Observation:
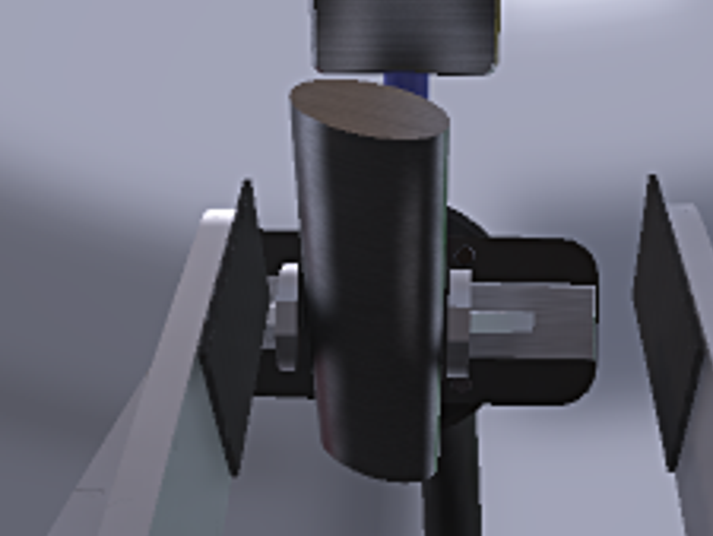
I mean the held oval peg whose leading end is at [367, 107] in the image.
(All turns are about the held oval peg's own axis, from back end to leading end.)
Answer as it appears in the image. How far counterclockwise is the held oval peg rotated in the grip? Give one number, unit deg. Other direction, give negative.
-22

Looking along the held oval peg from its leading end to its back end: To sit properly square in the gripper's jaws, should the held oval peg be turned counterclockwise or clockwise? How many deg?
22 deg counterclockwise
